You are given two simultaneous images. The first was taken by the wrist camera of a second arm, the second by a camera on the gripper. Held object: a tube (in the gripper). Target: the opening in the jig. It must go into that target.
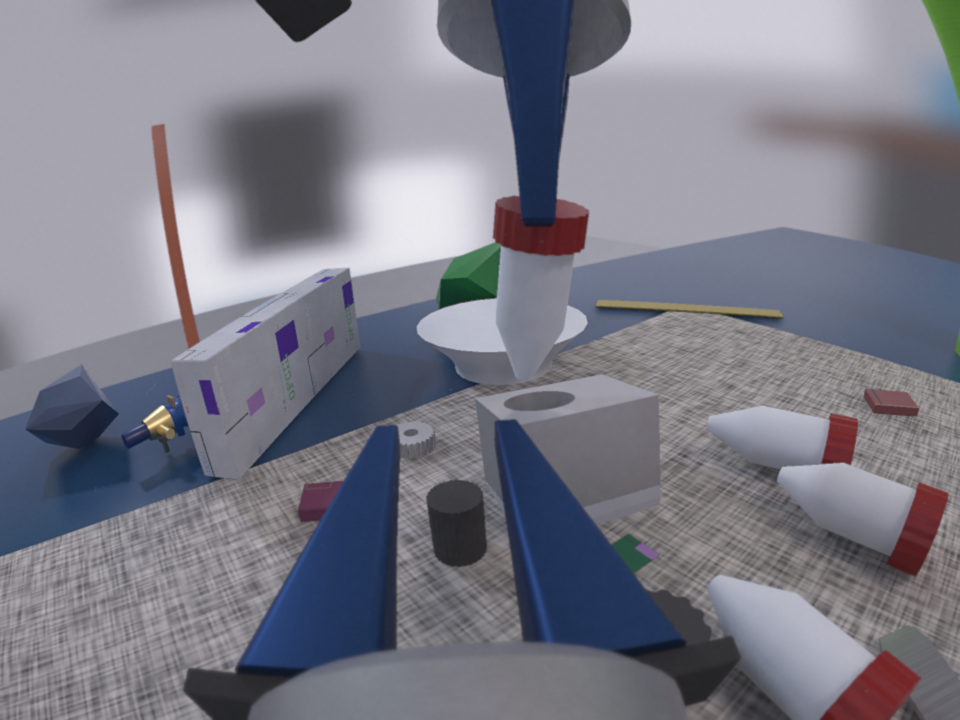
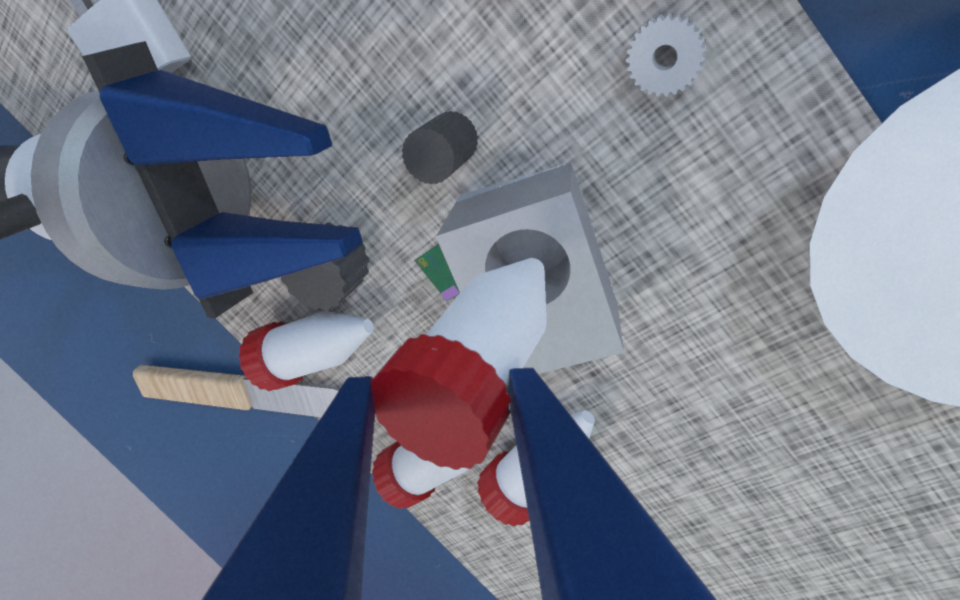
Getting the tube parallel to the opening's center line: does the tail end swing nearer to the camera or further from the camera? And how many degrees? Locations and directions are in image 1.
further, 19°

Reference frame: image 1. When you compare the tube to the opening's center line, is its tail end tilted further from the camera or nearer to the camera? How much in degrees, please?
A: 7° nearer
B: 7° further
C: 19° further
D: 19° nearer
D

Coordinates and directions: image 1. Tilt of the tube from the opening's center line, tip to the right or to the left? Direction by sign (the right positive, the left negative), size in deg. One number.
-11

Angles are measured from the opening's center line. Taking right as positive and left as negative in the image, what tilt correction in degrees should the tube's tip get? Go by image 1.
11°

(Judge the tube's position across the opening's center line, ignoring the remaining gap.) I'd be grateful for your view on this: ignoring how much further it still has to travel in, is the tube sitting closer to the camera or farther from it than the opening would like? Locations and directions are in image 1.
farther

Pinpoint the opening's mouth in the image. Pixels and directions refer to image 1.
(539, 400)

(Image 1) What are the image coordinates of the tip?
(523, 376)

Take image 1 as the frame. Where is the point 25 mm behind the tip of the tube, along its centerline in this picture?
(530, 320)

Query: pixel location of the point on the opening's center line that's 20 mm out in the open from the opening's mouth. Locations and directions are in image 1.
(534, 352)

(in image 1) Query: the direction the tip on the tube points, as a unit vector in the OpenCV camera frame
[-0.06, 0.87, 0.49]

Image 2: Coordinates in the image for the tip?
(534, 267)

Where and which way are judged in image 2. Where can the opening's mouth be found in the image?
(527, 269)

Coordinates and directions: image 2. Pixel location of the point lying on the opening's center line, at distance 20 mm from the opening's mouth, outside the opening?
(522, 295)

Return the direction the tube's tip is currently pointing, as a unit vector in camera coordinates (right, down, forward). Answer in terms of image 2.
[0.43, -0.57, 0.70]

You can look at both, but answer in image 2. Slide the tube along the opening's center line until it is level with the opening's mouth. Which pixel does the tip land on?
(536, 255)

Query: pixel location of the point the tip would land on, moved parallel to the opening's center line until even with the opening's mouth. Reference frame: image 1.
(526, 399)

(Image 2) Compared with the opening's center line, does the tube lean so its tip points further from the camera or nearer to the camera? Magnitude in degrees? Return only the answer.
nearer, 14°
